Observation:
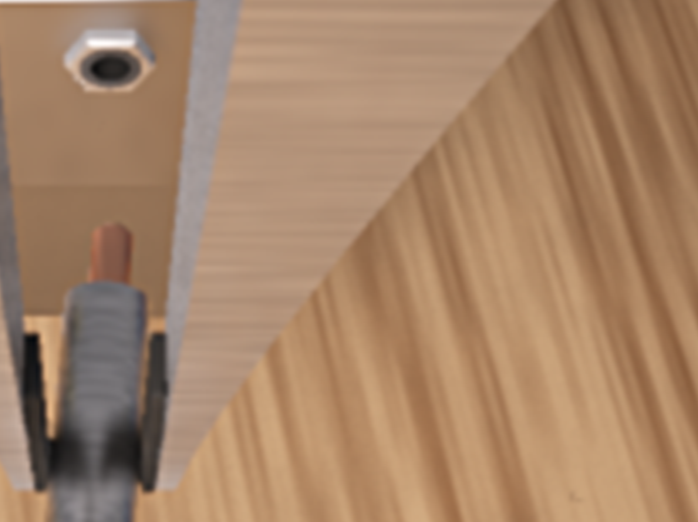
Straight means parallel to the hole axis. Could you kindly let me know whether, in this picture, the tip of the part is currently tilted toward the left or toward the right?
The tip is tilted toward the right.

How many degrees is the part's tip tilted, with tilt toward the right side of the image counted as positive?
4°

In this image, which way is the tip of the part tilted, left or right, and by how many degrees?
Right, 4 degrees

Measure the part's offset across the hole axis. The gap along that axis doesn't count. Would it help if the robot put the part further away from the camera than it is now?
No

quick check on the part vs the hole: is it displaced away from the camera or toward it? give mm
away from the camera, 2 mm
